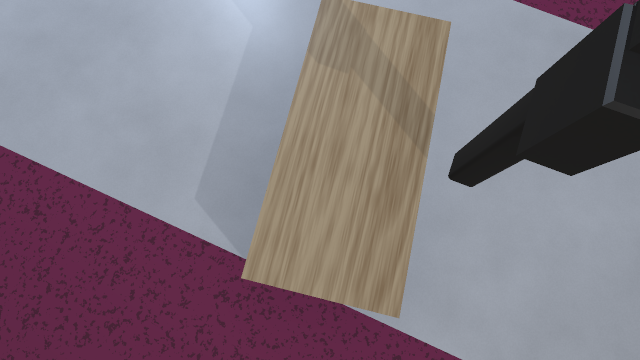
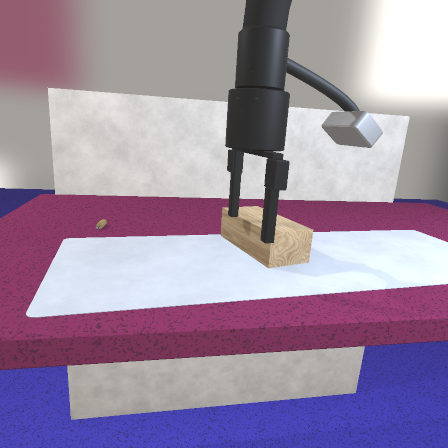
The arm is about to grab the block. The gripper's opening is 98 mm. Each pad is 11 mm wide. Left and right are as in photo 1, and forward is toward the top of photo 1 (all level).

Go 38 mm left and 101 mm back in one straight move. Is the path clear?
Yes.
